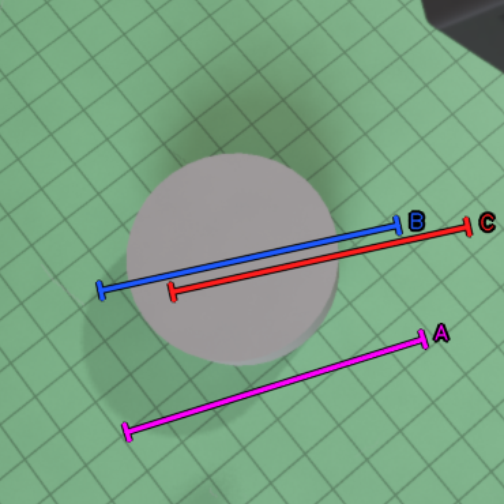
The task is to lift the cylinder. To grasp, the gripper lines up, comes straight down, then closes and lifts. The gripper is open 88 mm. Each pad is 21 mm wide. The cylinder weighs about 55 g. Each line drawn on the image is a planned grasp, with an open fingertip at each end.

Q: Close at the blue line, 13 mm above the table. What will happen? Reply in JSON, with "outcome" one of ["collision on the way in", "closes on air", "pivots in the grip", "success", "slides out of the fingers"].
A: {"outcome": "success"}
